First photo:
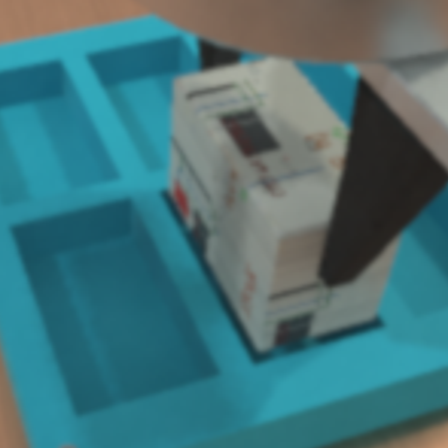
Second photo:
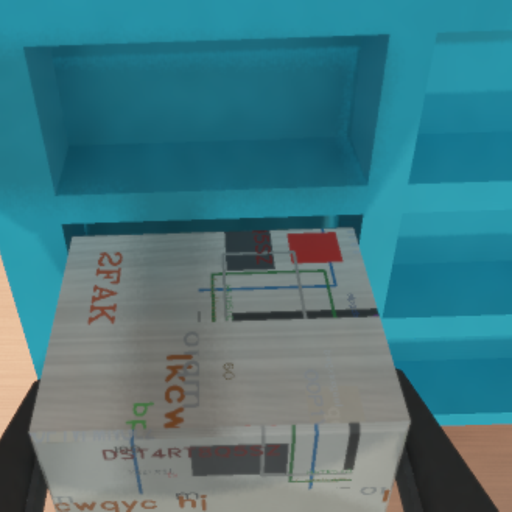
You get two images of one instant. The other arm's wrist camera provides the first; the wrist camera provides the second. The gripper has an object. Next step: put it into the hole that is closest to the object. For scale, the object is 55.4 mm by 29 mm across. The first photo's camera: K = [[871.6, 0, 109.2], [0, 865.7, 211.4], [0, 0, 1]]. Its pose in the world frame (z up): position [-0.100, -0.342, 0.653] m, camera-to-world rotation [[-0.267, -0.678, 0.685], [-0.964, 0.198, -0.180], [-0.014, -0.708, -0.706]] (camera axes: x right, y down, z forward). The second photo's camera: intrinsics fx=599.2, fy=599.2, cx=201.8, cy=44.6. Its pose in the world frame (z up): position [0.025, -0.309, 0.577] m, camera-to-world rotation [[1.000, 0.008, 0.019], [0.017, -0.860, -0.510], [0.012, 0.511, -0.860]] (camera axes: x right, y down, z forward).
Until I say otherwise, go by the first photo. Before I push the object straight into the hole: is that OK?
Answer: Yes. It's lined up and straight, so push it straight in.
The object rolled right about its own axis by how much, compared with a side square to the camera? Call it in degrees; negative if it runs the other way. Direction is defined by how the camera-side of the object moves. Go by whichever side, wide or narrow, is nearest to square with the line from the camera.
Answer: 32
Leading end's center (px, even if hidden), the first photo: (263, 251)
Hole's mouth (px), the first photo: (263, 253)
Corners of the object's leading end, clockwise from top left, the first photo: (173, 194), (266, 171), (368, 318), (260, 349)
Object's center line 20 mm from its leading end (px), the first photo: (273, 193)
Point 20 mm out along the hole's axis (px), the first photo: (273, 195)
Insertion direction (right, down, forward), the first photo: [0.01, 0.71, 0.71]
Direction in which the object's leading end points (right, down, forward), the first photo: [0.01, 0.71, 0.71]
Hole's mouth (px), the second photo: (214, 274)
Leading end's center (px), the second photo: (214, 276)
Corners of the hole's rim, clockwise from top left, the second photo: (61, 224), (363, 214), (348, 319), (83, 327)
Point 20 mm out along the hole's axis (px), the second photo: (217, 366)
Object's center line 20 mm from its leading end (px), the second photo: (217, 369)
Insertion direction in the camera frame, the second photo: [-0.01, -0.51, 0.86]
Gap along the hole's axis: 0.5 mm
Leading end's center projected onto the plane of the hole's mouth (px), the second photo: (214, 274)
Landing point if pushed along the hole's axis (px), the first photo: (263, 253)
